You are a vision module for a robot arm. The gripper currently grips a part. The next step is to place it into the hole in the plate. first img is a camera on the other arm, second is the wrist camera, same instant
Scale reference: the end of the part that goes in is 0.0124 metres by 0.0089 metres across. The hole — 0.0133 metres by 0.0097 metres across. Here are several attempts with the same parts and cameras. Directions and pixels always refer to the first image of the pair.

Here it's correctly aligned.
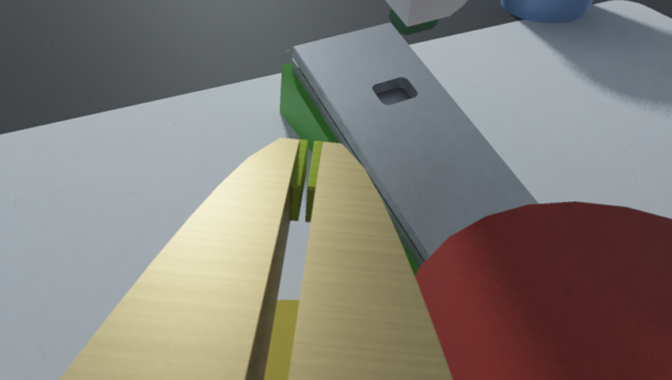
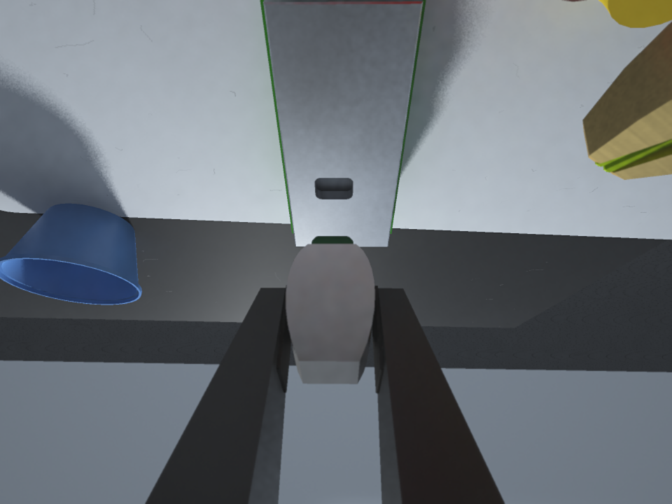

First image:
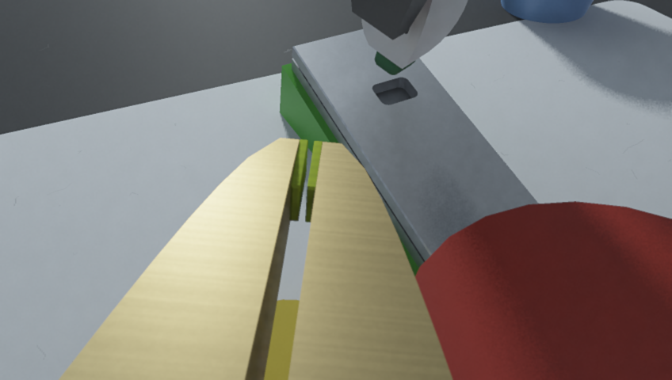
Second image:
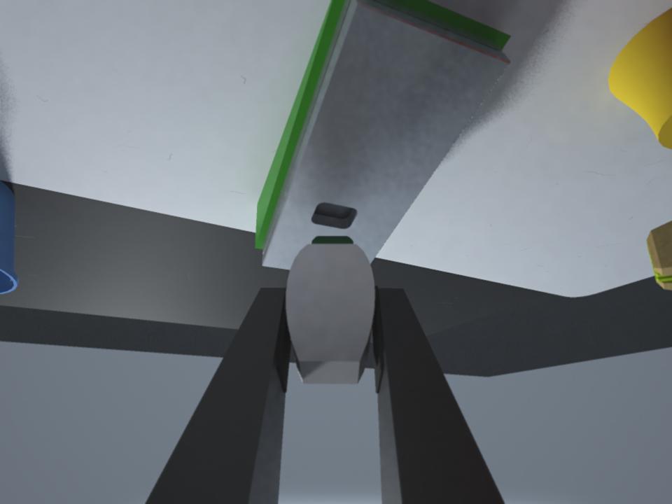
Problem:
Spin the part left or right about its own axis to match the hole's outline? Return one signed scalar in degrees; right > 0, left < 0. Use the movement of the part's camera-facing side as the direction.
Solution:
-21

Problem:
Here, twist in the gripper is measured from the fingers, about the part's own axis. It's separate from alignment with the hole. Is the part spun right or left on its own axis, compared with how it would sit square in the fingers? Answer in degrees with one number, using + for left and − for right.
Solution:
0

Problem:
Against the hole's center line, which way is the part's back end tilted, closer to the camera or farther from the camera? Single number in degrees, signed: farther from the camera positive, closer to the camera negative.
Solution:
4

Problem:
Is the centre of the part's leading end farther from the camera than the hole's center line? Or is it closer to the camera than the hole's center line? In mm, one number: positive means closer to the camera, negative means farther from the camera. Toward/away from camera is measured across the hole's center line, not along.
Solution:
-2.8

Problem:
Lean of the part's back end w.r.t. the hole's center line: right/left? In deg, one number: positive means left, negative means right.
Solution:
-4

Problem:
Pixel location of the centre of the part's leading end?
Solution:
[394, 62]

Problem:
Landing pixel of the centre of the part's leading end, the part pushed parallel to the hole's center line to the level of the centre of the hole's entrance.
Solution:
[389, 83]

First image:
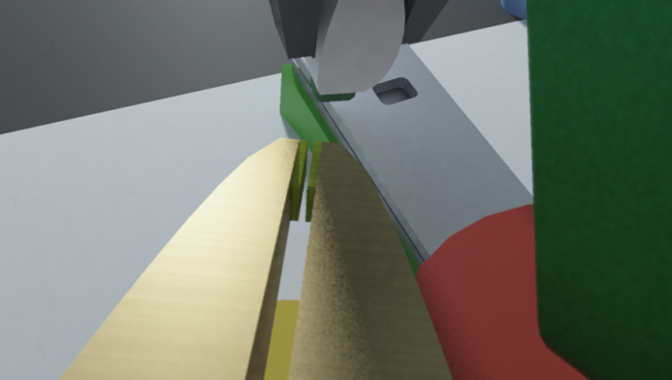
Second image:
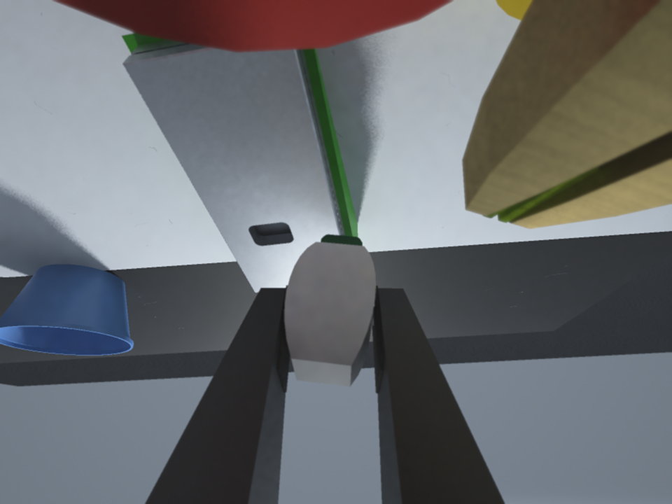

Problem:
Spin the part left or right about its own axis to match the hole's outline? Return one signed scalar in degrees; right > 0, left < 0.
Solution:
9

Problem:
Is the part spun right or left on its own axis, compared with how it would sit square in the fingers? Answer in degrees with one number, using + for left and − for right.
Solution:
0

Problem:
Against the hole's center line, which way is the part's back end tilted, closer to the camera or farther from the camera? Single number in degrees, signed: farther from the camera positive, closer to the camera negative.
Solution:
4

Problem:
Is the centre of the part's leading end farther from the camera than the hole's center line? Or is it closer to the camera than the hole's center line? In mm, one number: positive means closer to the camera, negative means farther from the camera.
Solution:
12.7

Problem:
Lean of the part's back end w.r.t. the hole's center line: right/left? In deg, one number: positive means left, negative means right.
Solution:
-5

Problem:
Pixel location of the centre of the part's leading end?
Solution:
[331, 92]

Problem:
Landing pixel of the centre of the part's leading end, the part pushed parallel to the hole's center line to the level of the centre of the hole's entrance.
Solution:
[329, 107]
